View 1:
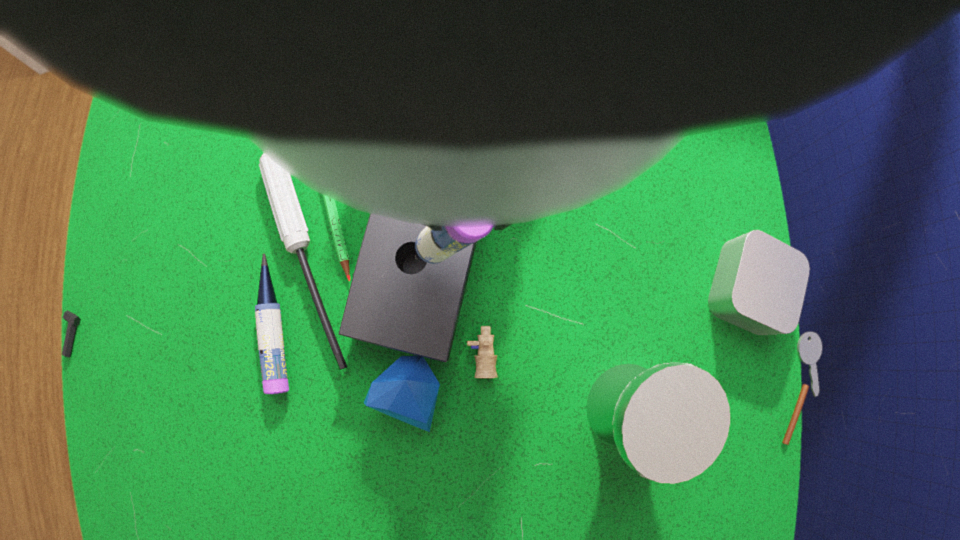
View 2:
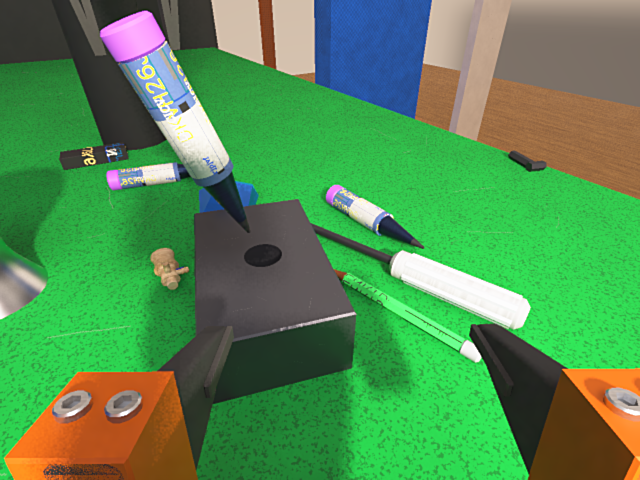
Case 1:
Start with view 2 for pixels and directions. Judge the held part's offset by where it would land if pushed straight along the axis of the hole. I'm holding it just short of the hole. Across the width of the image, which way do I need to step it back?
To the right.

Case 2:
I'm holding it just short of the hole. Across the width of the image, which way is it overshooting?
To the left.

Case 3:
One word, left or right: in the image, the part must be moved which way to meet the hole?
right

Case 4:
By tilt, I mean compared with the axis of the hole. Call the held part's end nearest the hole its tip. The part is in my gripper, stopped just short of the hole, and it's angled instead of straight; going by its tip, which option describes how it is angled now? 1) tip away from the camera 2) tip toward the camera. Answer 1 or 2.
1

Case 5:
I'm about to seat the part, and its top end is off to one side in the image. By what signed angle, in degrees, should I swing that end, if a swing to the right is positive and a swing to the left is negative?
18°

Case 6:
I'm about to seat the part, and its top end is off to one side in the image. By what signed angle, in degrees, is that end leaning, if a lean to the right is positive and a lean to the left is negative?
-18°

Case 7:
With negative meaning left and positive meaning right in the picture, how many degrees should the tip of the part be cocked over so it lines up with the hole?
-18°
